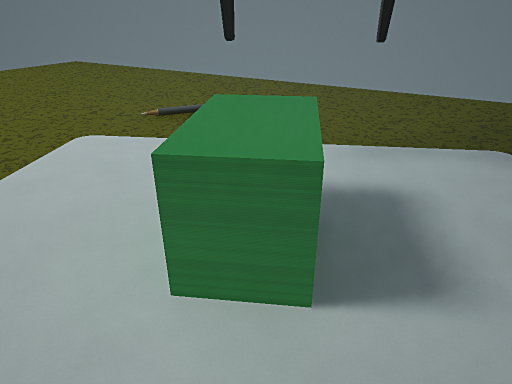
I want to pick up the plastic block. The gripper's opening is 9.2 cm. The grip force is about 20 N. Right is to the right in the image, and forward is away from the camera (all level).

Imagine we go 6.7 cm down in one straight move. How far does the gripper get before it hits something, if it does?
All the way
